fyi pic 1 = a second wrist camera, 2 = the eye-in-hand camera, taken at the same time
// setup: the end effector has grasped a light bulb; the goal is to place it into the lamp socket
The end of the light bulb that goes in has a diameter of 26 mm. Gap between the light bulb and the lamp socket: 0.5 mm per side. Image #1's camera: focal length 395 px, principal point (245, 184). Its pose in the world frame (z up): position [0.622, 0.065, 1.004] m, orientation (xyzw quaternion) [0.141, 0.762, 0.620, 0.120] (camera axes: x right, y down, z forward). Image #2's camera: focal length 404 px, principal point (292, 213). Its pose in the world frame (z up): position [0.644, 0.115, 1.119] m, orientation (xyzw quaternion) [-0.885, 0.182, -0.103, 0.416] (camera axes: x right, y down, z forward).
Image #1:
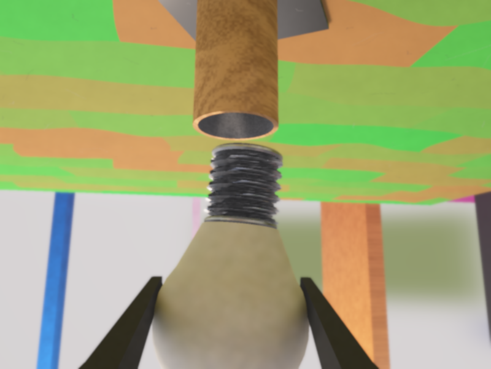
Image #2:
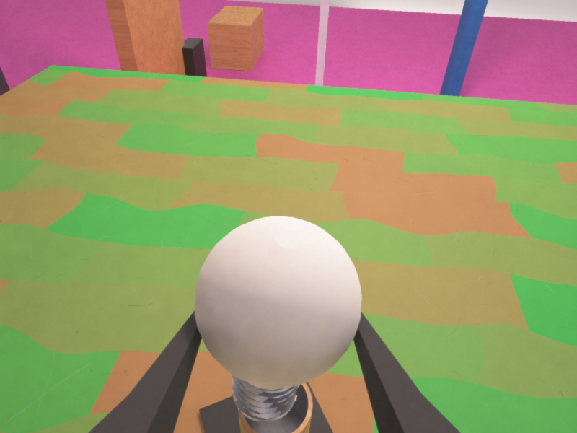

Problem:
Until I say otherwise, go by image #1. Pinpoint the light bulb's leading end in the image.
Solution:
(247, 153)
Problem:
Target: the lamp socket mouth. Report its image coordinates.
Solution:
(235, 126)
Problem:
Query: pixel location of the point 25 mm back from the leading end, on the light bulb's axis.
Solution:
(240, 224)
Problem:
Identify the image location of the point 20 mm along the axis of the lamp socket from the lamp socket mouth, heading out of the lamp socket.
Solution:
(235, 181)
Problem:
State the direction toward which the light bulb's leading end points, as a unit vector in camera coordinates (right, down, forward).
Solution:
[0.10, -0.98, 0.20]
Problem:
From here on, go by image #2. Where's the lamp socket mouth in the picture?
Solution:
(275, 402)
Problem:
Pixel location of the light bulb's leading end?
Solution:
(264, 390)
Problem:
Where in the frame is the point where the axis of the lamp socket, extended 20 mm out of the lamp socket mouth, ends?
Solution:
(275, 376)
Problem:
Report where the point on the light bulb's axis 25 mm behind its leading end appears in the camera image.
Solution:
(269, 355)
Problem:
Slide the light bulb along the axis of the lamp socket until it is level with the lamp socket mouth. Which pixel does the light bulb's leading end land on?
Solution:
(264, 402)
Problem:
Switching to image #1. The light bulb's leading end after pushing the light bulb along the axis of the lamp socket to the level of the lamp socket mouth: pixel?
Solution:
(247, 127)
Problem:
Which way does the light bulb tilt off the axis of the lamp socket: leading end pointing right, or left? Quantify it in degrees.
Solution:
5 degrees right
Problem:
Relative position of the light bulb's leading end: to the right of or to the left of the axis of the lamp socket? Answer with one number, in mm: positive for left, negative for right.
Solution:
-4.3
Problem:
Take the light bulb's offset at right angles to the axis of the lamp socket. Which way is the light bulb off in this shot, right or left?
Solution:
It's off to the right.
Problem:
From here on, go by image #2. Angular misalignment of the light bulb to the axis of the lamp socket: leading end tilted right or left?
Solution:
left
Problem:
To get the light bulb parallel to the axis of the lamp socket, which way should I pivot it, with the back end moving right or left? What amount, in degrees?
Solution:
5 degrees left
